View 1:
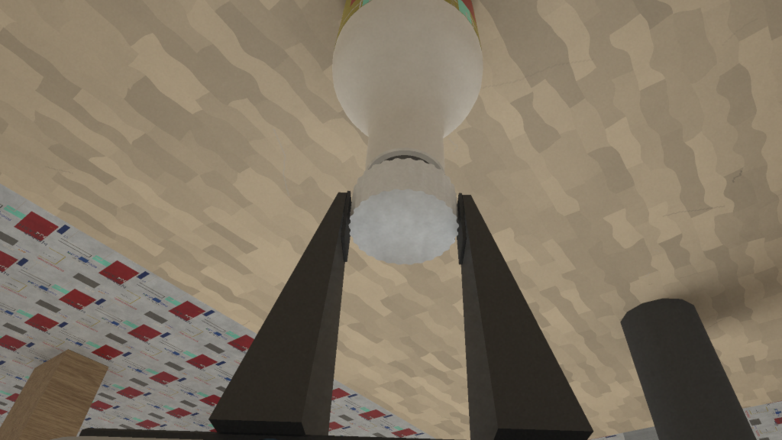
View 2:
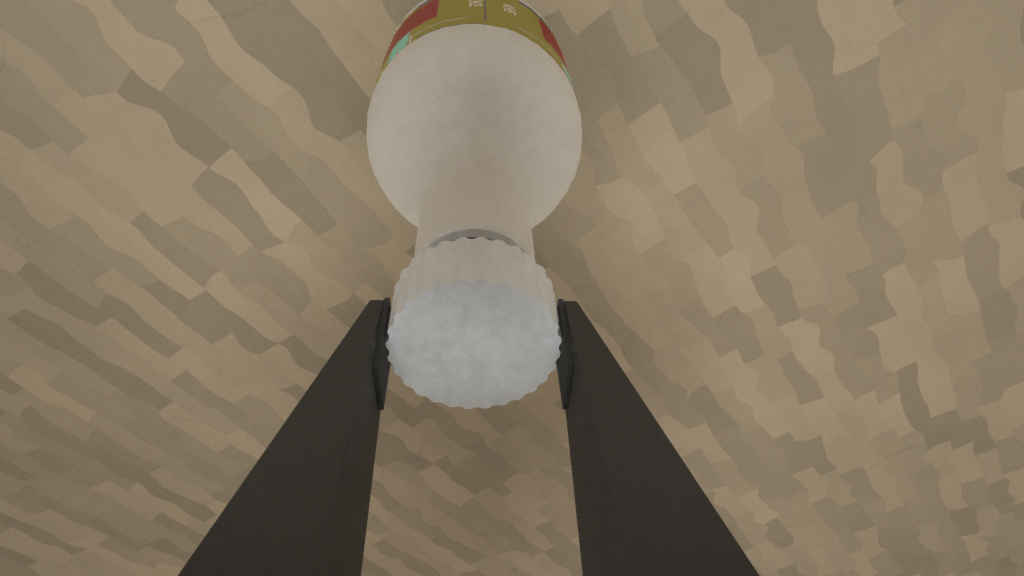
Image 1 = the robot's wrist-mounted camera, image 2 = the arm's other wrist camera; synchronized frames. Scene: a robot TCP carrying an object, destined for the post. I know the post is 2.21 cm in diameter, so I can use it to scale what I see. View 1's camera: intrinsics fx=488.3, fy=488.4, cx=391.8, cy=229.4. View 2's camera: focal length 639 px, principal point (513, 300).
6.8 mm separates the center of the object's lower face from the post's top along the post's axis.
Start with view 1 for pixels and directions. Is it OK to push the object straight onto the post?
Yes. It's lined up and straight, so slide it straight on.
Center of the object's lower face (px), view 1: (404, 199)
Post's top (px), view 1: (404, 181)
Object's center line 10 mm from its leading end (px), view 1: (403, 226)
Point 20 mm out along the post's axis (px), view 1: (403, 236)
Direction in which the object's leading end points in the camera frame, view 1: [0.03, -0.73, 0.69]
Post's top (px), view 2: (474, 280)
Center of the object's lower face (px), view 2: (474, 304)
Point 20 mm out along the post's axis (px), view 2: (474, 359)
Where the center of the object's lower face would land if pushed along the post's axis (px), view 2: (474, 280)
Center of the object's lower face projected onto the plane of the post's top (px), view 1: (404, 181)

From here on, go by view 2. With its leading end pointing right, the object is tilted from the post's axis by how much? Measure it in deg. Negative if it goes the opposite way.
-0.1

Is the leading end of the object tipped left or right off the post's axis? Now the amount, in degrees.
Left, 0.1°
